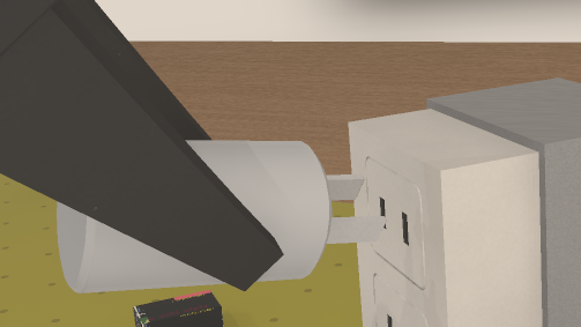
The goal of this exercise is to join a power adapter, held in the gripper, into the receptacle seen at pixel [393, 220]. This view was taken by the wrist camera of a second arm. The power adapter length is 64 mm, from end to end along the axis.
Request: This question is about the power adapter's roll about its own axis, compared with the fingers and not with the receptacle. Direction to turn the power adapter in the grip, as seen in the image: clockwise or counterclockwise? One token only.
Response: counterclockwise

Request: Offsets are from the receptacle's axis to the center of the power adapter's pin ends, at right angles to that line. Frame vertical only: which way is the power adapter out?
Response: Toward the top

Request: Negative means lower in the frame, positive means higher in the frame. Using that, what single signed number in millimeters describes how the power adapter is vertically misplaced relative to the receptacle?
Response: +3.9 mm

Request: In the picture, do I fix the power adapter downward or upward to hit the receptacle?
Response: Fix it downward in the picture.

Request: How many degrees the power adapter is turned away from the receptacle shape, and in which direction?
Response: 29° clockwise

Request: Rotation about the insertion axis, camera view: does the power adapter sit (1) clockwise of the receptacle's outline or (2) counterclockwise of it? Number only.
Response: 1

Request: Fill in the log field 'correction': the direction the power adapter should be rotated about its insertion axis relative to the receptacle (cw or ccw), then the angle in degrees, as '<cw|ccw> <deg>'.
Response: ccw 29

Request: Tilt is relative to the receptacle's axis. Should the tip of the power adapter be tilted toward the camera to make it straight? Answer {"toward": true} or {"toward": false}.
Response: {"toward": true}

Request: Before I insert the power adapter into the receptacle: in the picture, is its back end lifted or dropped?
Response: Lifted

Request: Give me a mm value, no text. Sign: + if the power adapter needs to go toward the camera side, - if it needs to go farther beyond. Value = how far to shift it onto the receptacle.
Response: -16.0

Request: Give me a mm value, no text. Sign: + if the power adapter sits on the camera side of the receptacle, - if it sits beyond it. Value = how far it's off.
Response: 16.0

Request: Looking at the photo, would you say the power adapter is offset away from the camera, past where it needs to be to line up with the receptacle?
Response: No
